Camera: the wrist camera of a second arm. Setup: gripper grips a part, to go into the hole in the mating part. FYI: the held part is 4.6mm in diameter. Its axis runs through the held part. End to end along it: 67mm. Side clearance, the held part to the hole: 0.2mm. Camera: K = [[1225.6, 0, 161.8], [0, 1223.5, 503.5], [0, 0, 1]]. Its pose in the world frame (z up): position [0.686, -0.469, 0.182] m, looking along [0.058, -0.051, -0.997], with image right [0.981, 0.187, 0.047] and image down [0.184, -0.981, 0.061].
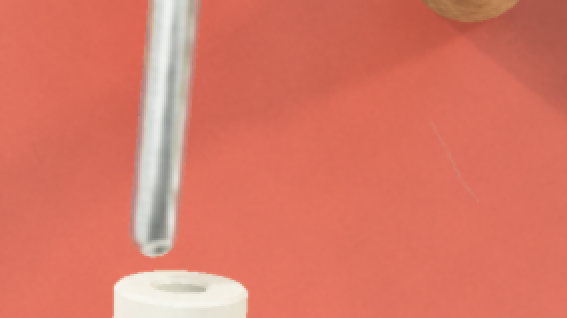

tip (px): [151, 255]
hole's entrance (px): [181, 285]
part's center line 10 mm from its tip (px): [162, 143]
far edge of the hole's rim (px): [181, 279]
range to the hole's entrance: 11.4 cm
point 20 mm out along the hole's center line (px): [192, 53]
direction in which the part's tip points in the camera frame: [-0.10, 0.91, 0.41]
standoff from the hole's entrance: 0.23 cm
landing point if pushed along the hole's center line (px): [150, 280]
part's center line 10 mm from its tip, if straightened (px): [155, 143]
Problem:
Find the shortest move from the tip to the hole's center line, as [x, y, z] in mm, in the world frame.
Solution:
[2.8, -0.1, 1.6]
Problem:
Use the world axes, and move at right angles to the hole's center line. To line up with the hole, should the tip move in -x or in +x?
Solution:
+x
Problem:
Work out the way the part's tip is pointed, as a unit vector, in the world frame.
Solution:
[0.10, -0.93, -0.36]
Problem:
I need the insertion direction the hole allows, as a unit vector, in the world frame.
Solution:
[0.15, -0.92, -0.35]
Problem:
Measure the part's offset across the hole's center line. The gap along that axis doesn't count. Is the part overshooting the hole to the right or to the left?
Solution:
left
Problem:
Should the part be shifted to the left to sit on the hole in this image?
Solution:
No
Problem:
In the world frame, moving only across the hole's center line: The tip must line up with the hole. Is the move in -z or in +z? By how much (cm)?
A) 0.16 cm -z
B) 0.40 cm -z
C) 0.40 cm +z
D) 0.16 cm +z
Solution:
D
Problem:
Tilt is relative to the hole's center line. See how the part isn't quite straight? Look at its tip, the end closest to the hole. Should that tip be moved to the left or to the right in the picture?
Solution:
Right
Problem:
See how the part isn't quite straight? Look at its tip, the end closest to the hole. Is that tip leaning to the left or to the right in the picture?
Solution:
Left
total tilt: 3.2°
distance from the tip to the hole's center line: 0.32 cm
